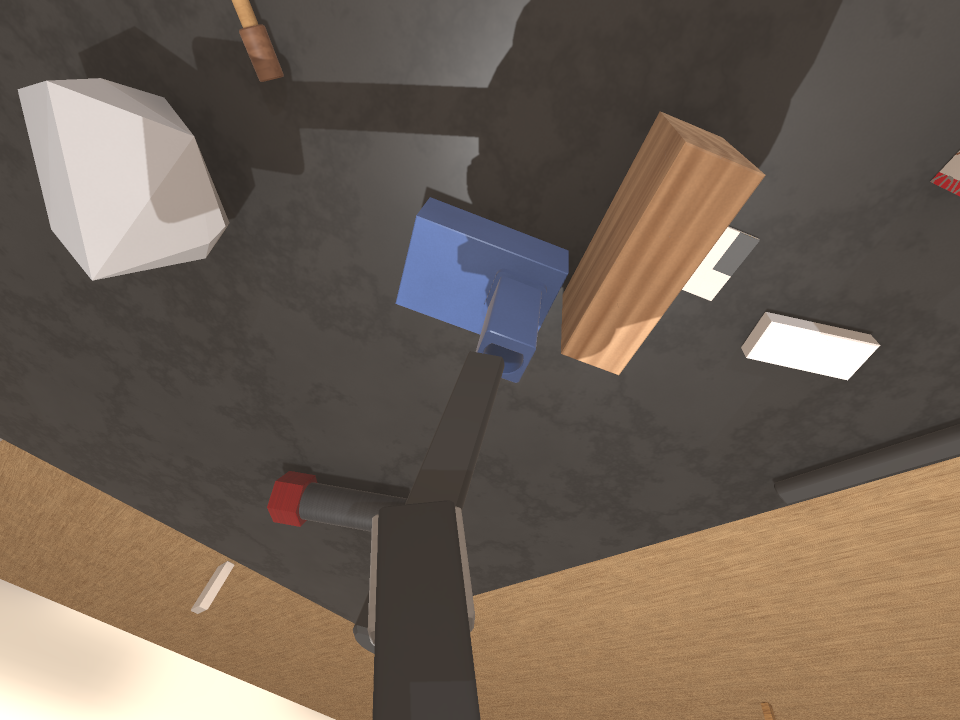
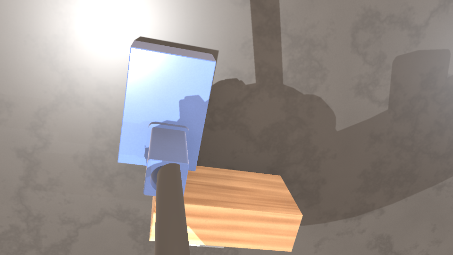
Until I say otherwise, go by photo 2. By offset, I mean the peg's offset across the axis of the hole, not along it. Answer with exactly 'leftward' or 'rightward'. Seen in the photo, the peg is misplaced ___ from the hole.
rightward

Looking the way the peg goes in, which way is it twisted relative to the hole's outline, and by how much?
Counterclockwise, 15°

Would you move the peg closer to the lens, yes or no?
No

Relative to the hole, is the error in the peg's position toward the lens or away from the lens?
Toward the lens

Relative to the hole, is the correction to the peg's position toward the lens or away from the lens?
Away from the lens

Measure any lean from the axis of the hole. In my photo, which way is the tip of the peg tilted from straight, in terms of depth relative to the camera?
Away from the camera
